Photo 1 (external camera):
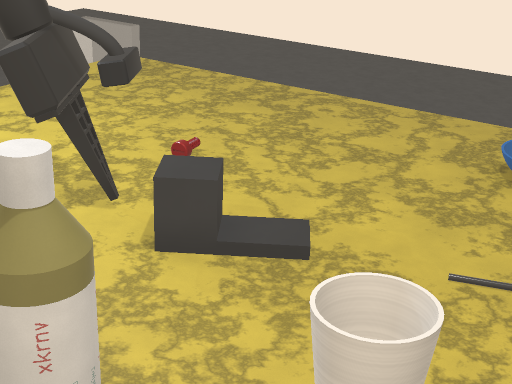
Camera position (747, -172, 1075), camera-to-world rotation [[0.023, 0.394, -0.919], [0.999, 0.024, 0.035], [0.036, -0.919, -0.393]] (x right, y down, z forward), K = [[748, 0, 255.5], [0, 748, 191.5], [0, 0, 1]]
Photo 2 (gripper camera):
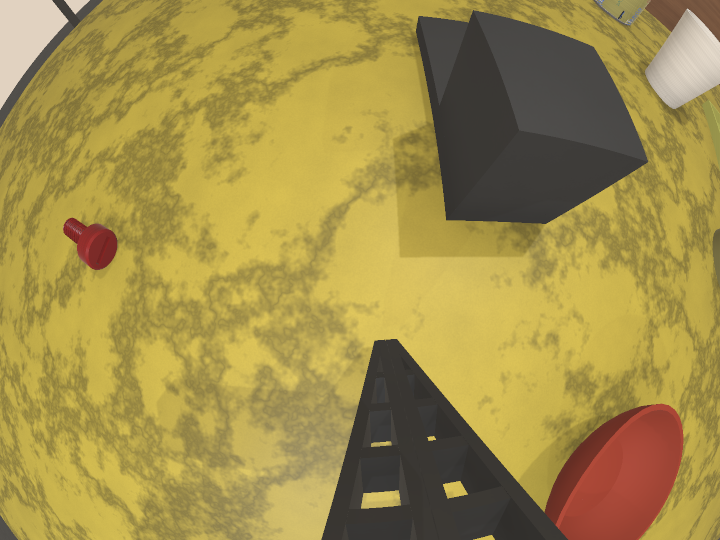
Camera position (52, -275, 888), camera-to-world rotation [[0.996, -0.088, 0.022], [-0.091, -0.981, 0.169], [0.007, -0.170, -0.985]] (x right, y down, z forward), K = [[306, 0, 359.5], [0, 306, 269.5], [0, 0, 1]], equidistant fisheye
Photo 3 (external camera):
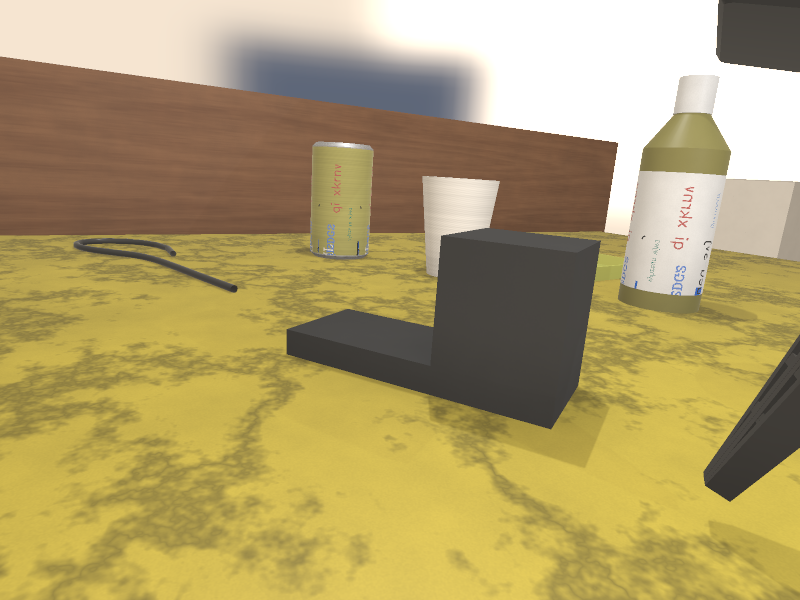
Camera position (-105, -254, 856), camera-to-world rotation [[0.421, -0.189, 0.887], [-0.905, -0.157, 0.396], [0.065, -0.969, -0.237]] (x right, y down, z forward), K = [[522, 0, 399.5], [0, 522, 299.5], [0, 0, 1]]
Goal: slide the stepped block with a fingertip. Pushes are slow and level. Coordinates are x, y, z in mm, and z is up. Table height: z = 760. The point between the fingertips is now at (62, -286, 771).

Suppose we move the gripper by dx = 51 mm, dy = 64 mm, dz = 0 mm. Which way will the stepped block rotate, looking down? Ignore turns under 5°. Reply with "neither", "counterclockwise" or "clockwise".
neither

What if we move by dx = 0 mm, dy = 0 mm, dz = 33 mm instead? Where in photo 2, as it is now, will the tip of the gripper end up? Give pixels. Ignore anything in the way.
(396, 358)
